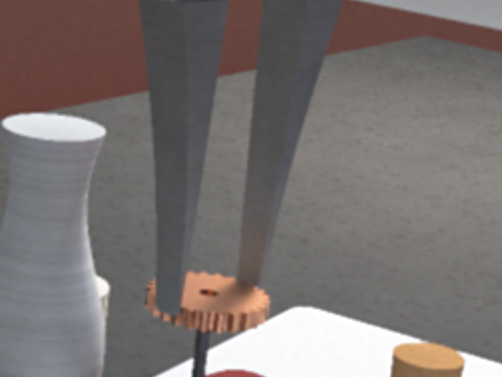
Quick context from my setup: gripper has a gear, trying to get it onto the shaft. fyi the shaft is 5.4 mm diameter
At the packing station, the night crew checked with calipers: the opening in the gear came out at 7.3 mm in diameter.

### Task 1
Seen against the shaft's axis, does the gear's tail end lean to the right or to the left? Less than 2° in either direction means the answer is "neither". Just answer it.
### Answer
neither
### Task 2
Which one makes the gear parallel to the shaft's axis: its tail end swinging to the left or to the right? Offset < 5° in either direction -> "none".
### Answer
none
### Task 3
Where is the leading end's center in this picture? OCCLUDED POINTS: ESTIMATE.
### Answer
[206, 310]
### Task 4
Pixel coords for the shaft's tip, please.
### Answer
[203, 330]
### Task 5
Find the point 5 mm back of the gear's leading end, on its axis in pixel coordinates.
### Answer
[207, 298]
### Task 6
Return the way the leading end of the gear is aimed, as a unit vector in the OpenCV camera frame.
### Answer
[-0.09, 0.93, 0.35]
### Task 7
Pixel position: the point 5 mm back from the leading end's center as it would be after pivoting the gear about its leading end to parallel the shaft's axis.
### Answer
[207, 298]
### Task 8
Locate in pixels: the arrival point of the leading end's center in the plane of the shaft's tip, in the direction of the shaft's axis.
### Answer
[203, 329]
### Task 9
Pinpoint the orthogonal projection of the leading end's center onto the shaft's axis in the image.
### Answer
[206, 311]
